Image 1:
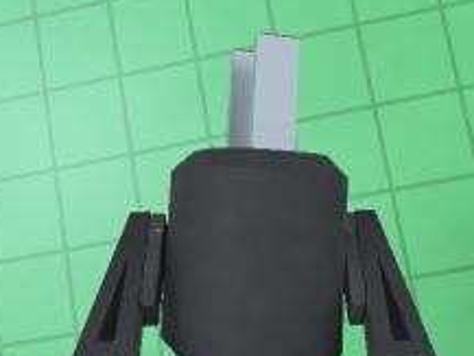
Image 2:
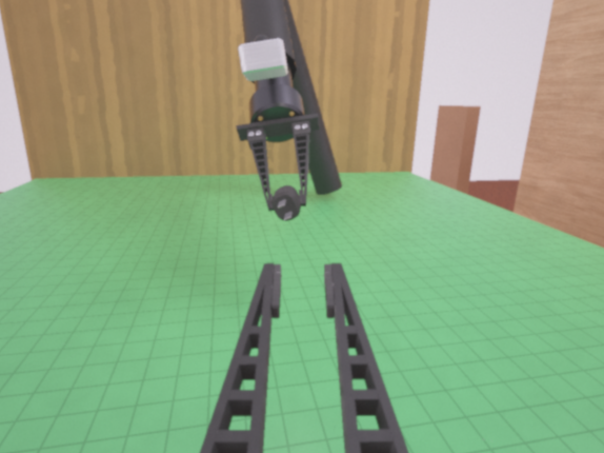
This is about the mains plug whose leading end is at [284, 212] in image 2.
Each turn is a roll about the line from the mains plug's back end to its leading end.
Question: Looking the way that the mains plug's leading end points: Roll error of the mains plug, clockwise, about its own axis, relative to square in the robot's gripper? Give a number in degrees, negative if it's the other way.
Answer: 17.4
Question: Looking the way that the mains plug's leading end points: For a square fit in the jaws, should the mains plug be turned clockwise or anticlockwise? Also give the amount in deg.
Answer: anticlockwise, 17.4°
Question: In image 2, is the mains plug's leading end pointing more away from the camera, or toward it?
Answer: toward
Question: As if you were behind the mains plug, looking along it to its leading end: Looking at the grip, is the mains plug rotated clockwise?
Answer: yes
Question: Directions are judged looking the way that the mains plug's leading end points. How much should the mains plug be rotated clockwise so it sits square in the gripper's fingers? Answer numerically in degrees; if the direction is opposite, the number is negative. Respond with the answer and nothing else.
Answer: -17.4
